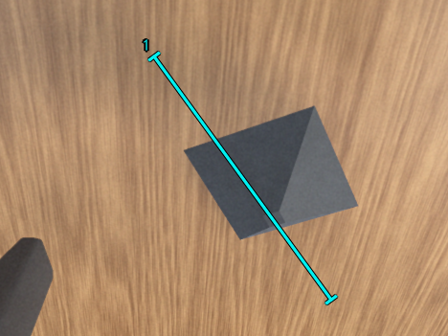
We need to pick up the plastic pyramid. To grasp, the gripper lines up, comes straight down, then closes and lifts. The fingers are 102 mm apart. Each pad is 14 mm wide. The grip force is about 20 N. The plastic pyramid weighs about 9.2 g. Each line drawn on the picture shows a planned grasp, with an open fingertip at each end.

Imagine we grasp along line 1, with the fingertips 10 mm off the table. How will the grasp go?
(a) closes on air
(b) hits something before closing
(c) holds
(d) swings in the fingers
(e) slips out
e
